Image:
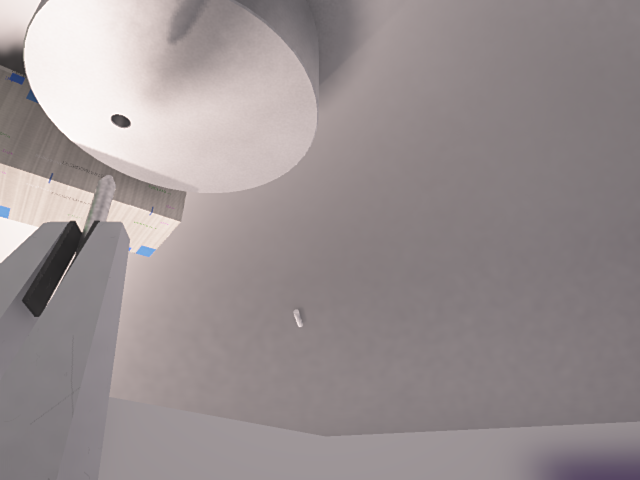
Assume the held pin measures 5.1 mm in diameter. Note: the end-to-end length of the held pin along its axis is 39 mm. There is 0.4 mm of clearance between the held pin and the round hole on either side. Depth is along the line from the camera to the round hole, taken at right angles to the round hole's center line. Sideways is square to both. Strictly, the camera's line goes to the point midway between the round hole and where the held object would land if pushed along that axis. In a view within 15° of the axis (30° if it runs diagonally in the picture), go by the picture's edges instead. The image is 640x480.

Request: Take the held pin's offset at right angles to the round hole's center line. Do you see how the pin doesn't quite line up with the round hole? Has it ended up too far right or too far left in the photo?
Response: It's ended up too far right.
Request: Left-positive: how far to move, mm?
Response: 1.5 mm
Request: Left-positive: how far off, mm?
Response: -1.5 mm
